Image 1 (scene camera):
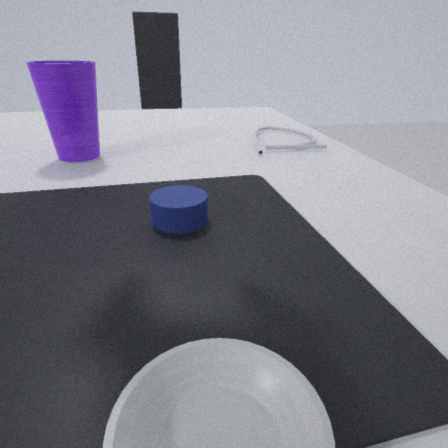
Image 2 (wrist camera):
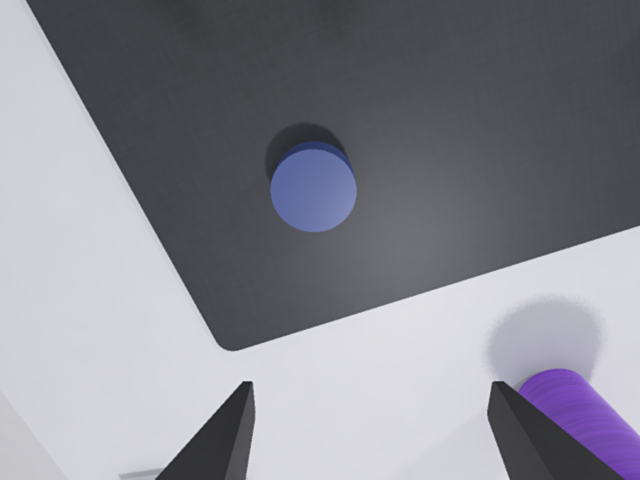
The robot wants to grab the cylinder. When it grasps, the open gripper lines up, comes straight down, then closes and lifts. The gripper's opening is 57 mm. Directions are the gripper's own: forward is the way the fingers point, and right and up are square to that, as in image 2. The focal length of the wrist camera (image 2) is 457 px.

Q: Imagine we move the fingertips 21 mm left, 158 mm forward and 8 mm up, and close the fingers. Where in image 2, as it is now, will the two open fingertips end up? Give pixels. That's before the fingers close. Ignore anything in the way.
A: [258, 185] and [360, 184]

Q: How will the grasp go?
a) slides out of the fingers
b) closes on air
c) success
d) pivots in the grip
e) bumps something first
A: c

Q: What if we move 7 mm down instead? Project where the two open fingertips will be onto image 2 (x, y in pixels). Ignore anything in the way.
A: [256, 419] and [485, 419]

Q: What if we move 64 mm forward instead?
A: [279, 275] and [432, 274]
